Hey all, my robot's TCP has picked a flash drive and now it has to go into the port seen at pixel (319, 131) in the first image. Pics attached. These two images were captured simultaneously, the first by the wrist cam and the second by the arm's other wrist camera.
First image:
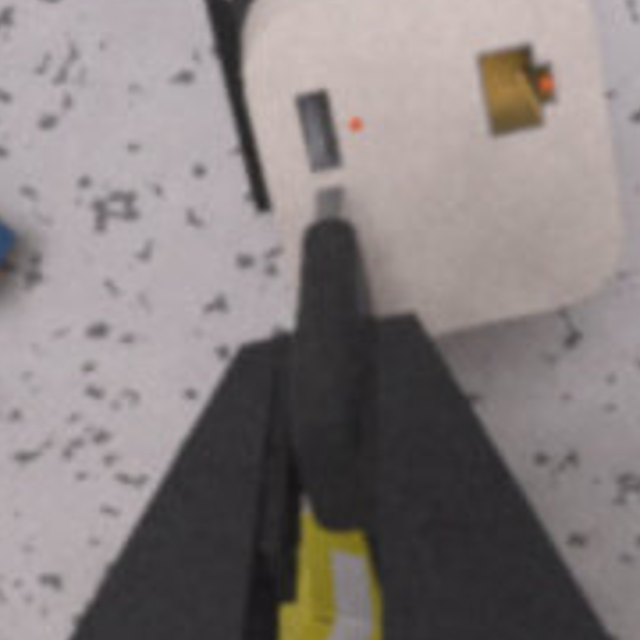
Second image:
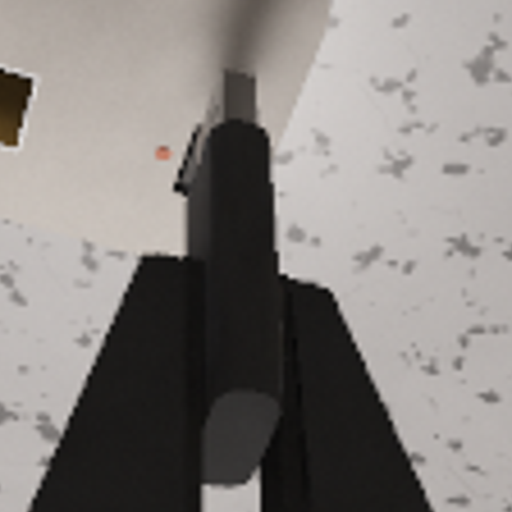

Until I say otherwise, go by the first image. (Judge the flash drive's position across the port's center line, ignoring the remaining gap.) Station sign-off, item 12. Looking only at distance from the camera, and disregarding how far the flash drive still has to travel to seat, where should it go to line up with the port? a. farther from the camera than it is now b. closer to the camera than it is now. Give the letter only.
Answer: b
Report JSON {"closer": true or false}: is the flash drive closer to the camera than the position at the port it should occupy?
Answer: {"closer": false}
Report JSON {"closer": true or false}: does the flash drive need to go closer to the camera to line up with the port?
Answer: {"closer": true}
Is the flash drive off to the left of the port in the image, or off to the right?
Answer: It's off to the right.
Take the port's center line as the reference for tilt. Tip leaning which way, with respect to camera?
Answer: Toward the camera.
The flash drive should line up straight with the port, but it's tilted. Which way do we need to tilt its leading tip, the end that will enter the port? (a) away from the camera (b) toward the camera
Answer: a
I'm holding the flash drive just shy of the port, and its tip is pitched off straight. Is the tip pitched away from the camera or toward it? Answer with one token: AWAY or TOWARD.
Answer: TOWARD
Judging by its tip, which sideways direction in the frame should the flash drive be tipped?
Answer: Left
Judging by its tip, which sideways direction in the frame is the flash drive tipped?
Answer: Right
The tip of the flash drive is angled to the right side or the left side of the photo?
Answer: It is angled to the right side.
